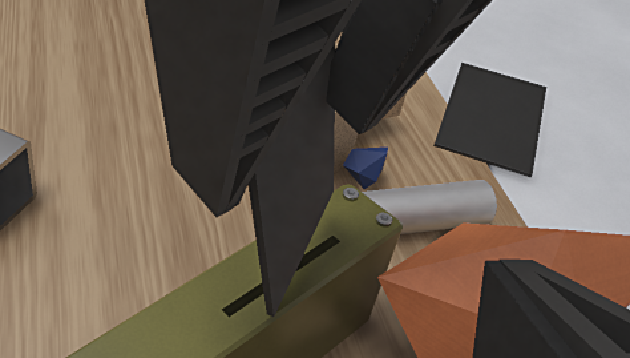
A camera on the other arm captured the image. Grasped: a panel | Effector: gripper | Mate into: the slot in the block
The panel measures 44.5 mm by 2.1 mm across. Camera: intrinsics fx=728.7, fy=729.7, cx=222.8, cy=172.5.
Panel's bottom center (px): (301, 250)
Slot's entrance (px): (284, 273)
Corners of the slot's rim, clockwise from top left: (221, 309), (332, 235), (340, 241), (229, 317)
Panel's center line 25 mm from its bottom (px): (299, 201)
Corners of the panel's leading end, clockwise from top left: (326, 190), (333, 192), (273, 317), (266, 314)
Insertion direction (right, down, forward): [-0.08, 0.73, 0.68]
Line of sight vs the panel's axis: 30 deg
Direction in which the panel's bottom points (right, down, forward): [0.11, 0.59, 0.80]
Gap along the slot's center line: 6.8 mm
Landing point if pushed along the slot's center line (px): (298, 265)
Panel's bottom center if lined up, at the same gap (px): (287, 258)
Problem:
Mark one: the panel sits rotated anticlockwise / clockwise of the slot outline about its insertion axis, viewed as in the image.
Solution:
anticlockwise
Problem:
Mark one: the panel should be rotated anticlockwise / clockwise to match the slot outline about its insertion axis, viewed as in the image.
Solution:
clockwise
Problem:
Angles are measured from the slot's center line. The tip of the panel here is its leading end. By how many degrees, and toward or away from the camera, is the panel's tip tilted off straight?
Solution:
13 degrees, away from the camera.
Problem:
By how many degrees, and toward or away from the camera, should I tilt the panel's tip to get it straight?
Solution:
13 degrees, toward the camera.
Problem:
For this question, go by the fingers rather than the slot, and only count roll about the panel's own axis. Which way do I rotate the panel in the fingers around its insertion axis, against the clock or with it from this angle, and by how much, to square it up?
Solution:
With the clock, 22°
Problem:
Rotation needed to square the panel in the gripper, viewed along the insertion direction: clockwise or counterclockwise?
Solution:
Clockwise
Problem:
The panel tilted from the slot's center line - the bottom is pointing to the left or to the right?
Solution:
Right
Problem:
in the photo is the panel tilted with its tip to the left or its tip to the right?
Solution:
right
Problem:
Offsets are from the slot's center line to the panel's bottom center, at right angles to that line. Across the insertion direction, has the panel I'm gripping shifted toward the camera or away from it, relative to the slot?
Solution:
It has shifted away from the camera.
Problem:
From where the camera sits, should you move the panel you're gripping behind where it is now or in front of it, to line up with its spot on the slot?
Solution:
In front
